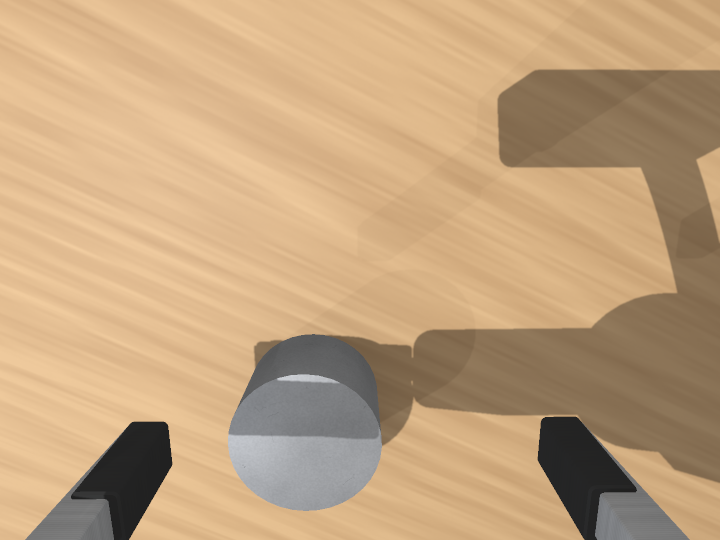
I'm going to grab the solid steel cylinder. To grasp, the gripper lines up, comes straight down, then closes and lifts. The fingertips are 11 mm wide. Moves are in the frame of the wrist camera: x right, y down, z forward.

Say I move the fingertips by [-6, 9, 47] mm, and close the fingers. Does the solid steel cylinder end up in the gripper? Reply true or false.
true

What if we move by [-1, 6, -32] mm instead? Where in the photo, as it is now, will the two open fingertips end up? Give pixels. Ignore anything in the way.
[103, 531] and [588, 524]
